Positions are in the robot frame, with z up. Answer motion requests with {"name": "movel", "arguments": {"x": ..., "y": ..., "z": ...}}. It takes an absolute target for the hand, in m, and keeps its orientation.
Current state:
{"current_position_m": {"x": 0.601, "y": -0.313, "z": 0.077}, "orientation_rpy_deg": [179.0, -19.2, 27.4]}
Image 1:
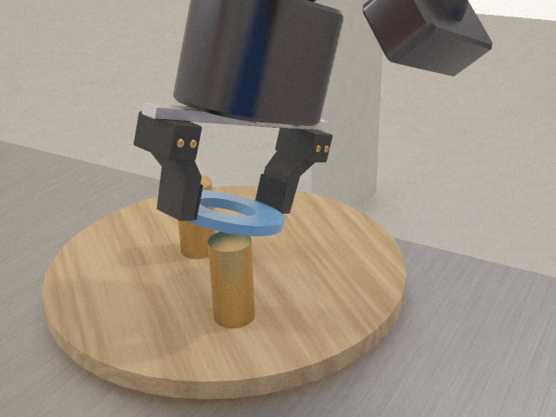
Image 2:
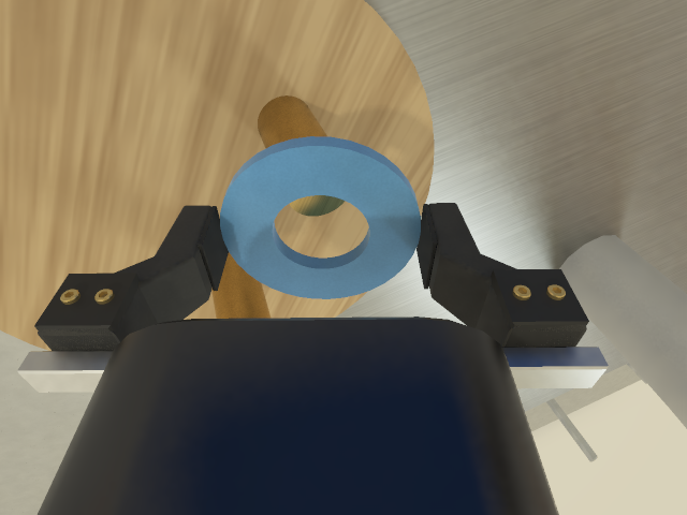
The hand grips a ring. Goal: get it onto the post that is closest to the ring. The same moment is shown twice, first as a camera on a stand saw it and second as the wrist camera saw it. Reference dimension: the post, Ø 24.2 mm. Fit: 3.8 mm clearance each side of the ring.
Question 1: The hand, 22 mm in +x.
{"name": "movel", "arguments": {"x": 0.623, "y": -0.313, "z": 0.077}}
